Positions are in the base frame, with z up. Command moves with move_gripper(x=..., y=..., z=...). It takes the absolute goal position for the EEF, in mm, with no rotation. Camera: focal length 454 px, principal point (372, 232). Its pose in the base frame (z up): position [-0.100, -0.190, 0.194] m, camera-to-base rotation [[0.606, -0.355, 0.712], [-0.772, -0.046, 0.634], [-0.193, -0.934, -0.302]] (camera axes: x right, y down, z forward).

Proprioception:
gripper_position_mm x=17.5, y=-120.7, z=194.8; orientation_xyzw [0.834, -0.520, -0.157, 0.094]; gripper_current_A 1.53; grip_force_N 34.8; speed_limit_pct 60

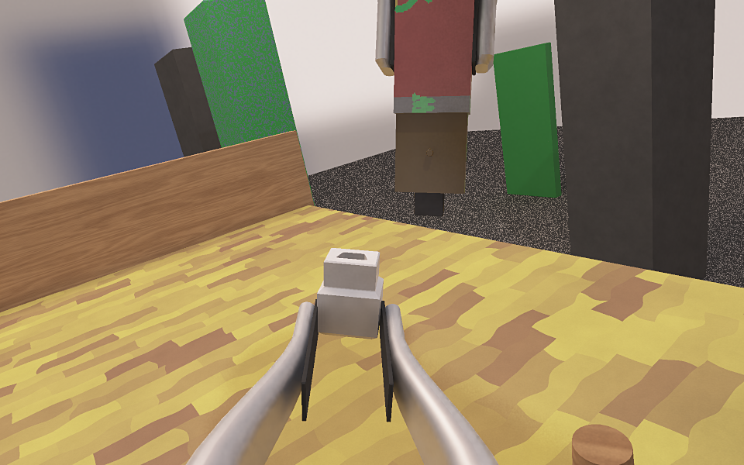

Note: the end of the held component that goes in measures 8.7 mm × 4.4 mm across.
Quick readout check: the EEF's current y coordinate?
-120.7 mm
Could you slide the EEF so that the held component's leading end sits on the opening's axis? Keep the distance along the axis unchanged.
move_gripper(x=-1.6, y=-108.3, z=199.9)
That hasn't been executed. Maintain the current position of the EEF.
move_gripper(x=17.5, y=-120.7, z=194.8)
